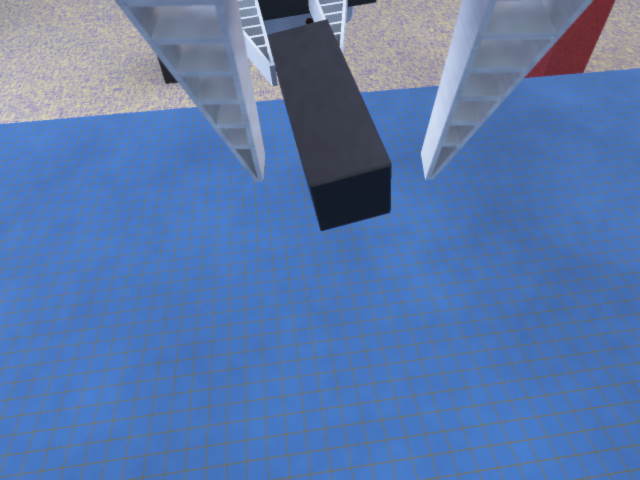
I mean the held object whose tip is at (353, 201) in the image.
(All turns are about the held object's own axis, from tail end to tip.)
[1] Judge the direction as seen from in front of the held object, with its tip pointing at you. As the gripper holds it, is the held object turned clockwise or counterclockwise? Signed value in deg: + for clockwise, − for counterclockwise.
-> -5
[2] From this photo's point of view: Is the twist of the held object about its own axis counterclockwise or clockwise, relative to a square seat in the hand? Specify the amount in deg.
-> counterclockwise, 5 degrees
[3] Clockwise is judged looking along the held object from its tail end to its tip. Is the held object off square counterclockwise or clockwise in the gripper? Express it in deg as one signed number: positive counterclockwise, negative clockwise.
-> -5
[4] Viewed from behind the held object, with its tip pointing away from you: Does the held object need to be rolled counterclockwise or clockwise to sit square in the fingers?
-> counterclockwise
